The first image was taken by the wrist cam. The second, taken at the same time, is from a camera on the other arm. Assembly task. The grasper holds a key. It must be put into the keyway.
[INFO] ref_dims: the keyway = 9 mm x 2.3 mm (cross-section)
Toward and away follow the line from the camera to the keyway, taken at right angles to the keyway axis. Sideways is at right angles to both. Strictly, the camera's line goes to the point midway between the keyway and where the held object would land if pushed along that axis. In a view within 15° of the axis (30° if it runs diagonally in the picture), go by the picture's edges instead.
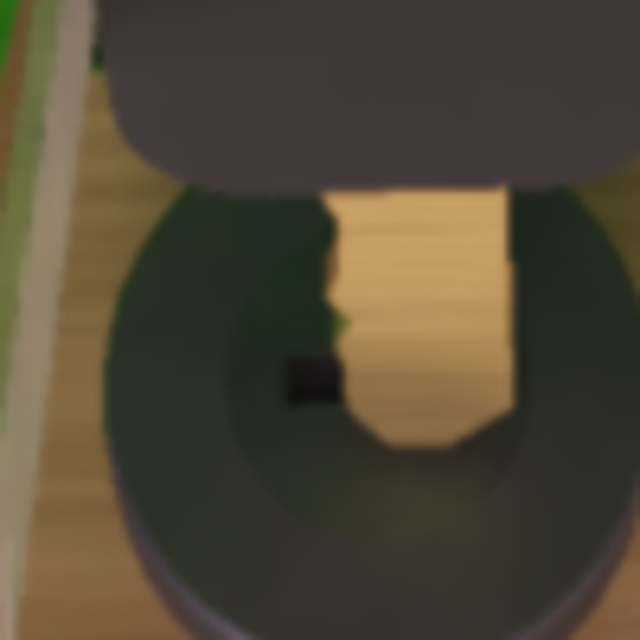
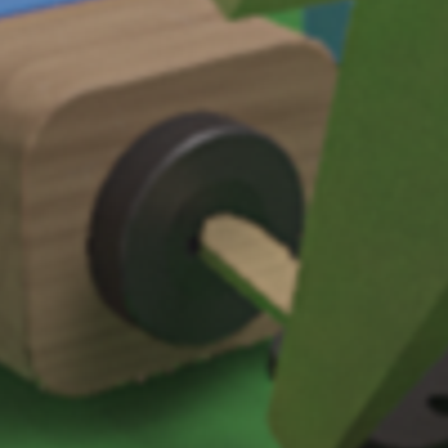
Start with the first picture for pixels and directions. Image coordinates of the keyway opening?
(378, 376)

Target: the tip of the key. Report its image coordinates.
(419, 424)

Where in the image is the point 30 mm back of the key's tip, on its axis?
(391, 21)

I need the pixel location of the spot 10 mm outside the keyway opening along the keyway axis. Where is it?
(378, 305)

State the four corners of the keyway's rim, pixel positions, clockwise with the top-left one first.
(284, 354), (471, 347), (474, 398), (285, 405)

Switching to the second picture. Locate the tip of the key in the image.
(214, 225)

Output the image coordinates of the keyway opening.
(217, 239)

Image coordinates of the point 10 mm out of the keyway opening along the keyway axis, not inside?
(270, 267)

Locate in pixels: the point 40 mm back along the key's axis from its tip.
(446, 421)

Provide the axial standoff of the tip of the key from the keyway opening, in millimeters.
2.0 mm

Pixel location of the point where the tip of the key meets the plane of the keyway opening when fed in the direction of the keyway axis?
(204, 220)

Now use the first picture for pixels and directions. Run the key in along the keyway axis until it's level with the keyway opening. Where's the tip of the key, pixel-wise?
(419, 437)

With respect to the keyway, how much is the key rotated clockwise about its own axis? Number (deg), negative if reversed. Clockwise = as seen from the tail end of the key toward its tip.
2

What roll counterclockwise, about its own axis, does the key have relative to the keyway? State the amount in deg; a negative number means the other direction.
-2

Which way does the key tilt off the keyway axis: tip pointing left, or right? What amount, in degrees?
right, 3°

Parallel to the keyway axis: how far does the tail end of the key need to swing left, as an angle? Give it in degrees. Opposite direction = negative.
-3

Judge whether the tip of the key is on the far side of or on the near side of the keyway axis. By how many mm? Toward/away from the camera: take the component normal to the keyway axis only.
near side, 2.7 mm

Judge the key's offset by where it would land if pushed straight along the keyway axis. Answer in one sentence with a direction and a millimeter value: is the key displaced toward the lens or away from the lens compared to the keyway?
It is displaced 2.7 mm toward the lens.

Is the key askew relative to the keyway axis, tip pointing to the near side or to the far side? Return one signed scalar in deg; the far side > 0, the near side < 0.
-13

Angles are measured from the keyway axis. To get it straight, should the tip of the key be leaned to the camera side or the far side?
Lean it 13° to the far side.

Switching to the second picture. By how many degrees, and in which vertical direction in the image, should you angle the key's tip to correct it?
10° down

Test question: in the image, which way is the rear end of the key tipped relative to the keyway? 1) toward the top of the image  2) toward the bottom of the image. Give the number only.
2
